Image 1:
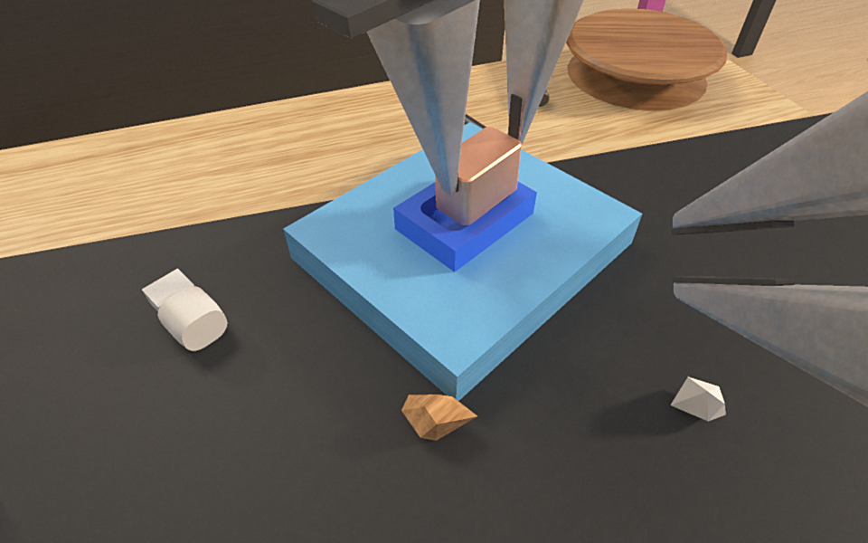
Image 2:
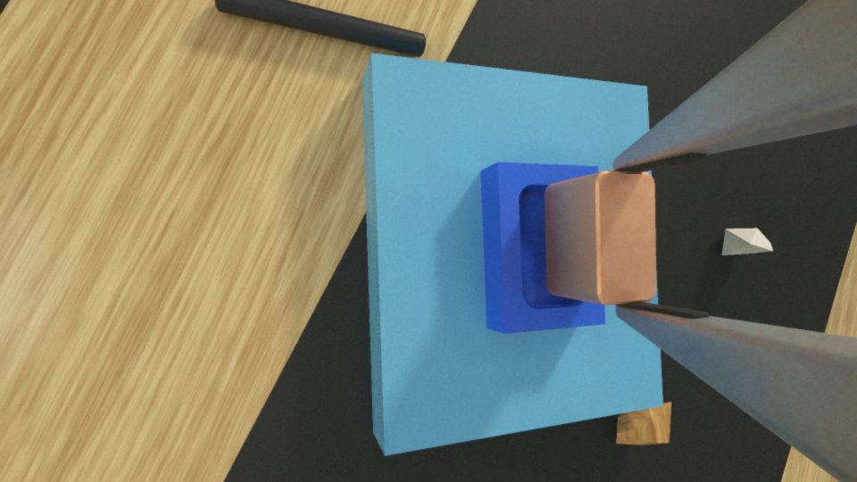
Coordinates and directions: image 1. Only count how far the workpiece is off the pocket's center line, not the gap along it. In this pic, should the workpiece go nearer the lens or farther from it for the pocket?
Farther
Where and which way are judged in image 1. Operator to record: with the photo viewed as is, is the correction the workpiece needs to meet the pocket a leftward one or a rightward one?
Leftward
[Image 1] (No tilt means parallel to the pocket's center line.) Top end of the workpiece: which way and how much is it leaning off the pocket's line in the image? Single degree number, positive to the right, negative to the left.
-2°
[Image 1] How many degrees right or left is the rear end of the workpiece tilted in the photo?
2° left.
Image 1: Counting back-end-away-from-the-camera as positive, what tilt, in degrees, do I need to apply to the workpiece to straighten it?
2 degrees
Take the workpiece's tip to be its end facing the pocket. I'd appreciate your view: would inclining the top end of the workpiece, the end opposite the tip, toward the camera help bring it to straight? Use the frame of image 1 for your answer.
No
